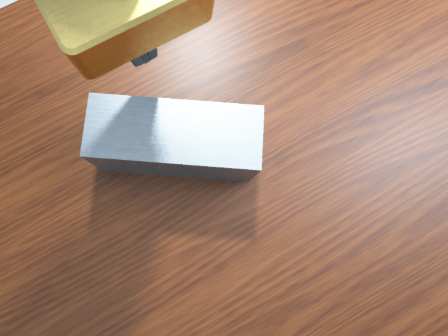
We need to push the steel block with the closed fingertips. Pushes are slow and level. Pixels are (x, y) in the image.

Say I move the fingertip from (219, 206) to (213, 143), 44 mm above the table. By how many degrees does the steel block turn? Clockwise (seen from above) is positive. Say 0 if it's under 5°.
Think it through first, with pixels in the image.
In the image, it goes mostly up.
The center of mass is at (175, 141).
The push's line passes right of the center of mass.
Pushing up, right of the center of mass, turns it counterclockwise.
Answer: -26
